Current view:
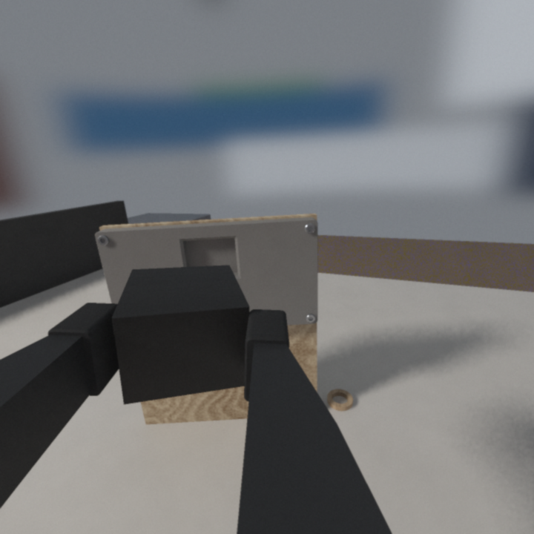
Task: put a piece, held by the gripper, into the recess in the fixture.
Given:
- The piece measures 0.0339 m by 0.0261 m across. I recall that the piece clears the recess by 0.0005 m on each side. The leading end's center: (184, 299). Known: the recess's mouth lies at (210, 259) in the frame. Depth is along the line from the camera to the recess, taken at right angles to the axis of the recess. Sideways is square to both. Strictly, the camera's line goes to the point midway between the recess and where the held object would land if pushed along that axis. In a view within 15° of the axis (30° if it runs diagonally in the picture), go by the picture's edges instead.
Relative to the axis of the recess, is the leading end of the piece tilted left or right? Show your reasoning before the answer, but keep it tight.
Leading end at (184, 299)
30 mm back along its center line: (186, 343)
If it were straight, that would be at (159, 345)
The difference has a component of 23.0 px right
At about 3.57 px/mm, that's 23.0 / 3.57 = 6.4 mm
Its rear end leans asin(6.4 / 30) = 12° that way, so its leading end points left
So: Left
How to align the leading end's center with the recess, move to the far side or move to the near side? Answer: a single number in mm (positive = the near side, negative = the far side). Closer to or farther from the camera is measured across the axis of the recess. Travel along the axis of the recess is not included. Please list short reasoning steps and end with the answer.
Leading end at (184, 299), recess at (210, 259)
Gap along the axis ≈ 93.8 mm
Pushed straight in, it lands at (217, 239)
Its miss has a component of 20.7 px to the near side
Scale that way ≈ 1.41 px/mm
Offset = 20.7 / 1.41 = 14.7 mm
So: -14.7
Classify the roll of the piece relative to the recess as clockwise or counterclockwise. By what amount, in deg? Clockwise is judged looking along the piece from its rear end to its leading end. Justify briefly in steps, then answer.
Across its leading end, its midline runs from (135, 303) to (229, 296)
Matched to the recess, that would run from (136, 307) to (229, 292)
So it's rolled about 5° clockwise
So: 5 deg clockwise
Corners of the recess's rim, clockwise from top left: (182, 241), (234, 238), (237, 276), (187, 279)
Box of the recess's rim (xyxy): [182, 238, 237, 279]
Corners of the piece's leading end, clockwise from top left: (132, 269), (229, 264), (229, 326), (139, 335)
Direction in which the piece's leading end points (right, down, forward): [-0.26, -0.32, 0.91]
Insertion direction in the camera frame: [-0.02, -0.33, 0.95]
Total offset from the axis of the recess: 14.8 mm
